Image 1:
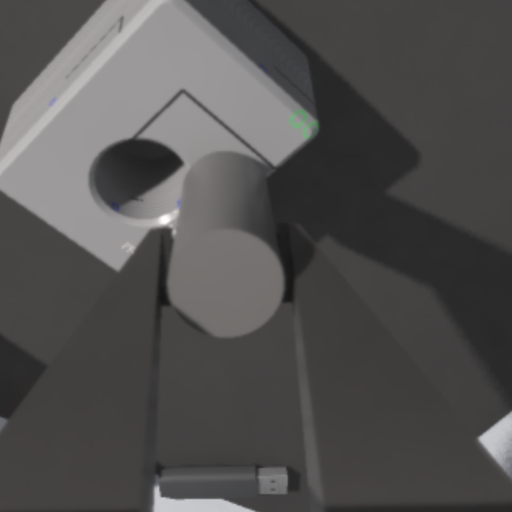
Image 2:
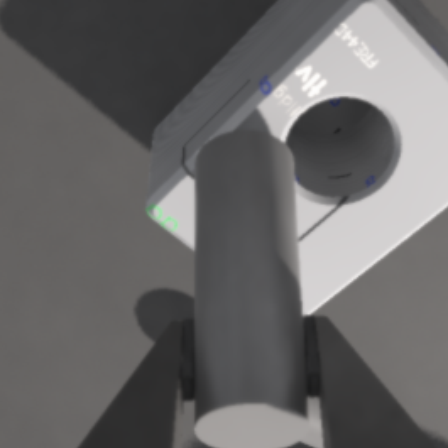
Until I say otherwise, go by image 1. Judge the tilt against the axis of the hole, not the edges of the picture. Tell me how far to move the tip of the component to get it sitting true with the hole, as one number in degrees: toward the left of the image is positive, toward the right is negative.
2°

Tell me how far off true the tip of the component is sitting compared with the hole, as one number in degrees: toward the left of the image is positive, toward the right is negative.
-2°

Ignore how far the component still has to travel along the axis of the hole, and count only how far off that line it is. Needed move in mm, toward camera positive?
-1.6 mm

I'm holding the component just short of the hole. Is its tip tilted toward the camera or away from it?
Away from the camera.

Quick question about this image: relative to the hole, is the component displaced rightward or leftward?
It's displaced rightward.

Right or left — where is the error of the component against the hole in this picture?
Right

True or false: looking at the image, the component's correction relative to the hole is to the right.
False
